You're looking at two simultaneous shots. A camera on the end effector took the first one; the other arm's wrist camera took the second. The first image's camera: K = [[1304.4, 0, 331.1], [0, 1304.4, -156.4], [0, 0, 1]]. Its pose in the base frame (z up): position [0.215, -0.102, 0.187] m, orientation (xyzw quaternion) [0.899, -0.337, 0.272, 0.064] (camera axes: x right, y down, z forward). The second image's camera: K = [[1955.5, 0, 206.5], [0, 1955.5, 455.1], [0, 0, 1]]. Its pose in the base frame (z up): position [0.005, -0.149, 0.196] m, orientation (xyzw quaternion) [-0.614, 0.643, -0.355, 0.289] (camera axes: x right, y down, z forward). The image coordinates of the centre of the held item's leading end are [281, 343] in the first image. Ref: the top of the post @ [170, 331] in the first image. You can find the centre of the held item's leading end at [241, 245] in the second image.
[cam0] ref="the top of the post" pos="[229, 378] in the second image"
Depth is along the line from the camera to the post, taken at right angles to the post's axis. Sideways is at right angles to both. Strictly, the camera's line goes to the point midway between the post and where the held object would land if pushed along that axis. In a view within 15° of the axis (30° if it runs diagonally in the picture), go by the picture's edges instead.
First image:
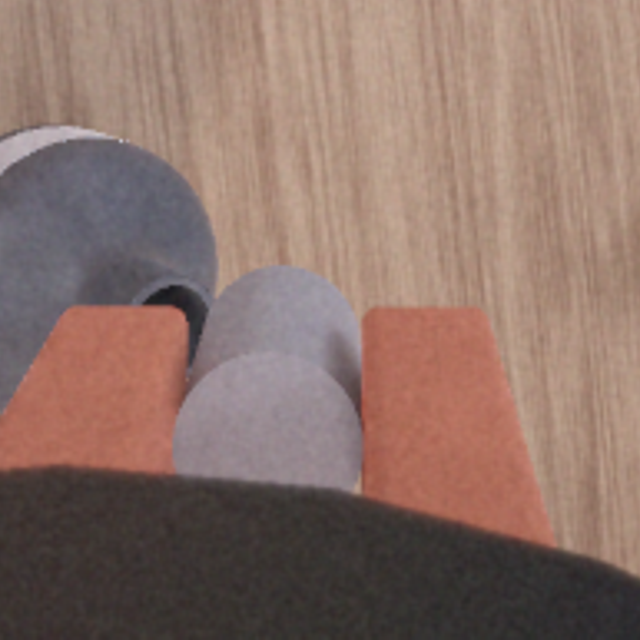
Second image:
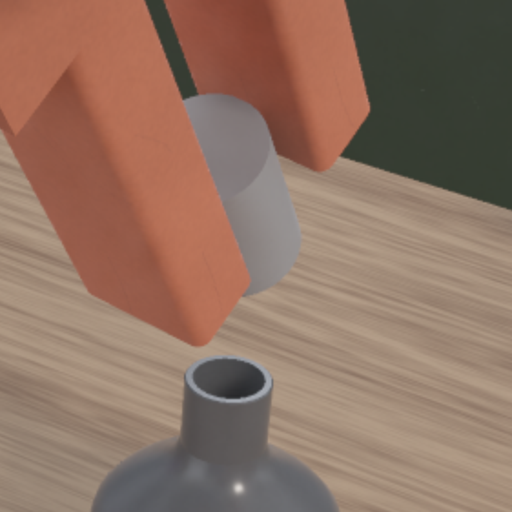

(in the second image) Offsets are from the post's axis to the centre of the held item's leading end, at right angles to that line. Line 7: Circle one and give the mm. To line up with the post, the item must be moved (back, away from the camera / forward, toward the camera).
Forward, toward the camera, 4.8 mm
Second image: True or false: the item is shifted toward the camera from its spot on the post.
False
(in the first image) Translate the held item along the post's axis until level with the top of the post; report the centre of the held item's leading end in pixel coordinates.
[201, 303]
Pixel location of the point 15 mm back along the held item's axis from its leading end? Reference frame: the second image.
[219, 186]
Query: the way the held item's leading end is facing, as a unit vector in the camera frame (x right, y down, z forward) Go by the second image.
[0.21, 0.42, 0.89]
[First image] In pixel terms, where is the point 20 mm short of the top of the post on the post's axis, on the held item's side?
[253, 378]
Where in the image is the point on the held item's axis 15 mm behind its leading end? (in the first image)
[273, 404]
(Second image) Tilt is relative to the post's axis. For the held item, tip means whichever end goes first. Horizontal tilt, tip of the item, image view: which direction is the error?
Right
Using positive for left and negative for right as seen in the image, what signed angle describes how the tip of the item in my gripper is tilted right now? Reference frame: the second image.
-14°
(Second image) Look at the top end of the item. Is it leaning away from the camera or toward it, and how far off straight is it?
Toward the camera, 30 degrees
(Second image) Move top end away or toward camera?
away
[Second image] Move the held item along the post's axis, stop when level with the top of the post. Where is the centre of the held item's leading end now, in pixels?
[231, 360]
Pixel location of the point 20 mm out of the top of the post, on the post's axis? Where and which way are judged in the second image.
[239, 255]
